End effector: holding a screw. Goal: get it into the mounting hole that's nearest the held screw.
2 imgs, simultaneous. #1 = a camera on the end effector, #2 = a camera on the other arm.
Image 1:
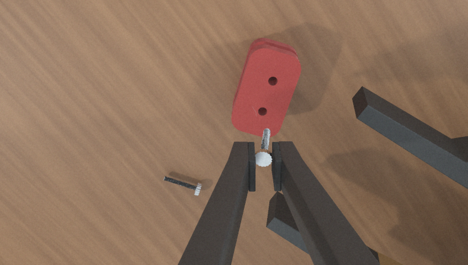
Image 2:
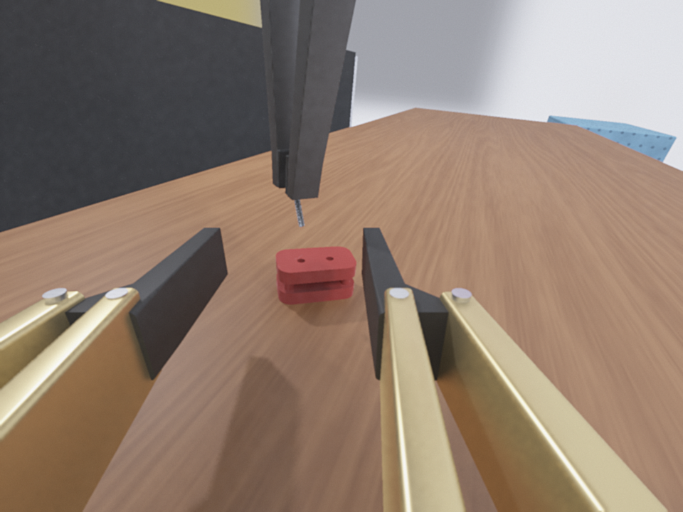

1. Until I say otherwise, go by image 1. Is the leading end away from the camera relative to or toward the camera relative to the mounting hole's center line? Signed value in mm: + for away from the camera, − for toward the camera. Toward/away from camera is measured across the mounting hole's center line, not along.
0.7
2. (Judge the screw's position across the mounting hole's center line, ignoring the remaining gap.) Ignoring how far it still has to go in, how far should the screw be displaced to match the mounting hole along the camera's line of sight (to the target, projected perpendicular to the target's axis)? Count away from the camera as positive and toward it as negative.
-0.7 mm
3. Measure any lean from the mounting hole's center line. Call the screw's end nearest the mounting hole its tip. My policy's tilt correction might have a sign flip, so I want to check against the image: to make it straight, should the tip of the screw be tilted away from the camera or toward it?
The tip should be tilted away from the camera.
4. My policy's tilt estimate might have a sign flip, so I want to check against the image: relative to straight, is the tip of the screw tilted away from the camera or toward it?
The tip is tilted toward the camera.
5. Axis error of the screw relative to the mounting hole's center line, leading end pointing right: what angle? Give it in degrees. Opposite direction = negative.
7
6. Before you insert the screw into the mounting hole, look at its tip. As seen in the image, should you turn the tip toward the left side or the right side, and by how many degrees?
The left side, 7 degrees
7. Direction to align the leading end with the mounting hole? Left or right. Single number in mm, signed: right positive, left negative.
-1.4
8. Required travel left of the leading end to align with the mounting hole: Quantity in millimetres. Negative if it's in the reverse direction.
1.4
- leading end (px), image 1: [267, 131]
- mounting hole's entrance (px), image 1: [262, 111]
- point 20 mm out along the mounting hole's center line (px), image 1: [263, 129]
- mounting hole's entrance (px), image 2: [301, 260]
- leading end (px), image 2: [301, 225]
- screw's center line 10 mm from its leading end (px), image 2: [298, 206]
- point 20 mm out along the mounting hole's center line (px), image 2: [301, 225]
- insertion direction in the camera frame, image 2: [-0.07, 0.86, 0.50]
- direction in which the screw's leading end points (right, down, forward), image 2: [0.11, 0.87, 0.48]
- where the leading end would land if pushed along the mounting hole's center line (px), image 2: [301, 262]
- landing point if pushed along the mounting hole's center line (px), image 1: [265, 112]
